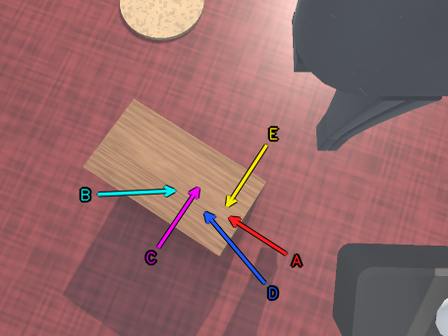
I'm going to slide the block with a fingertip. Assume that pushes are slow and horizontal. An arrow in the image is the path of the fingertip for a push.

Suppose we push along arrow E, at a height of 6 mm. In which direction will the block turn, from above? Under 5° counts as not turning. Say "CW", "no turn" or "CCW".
CW
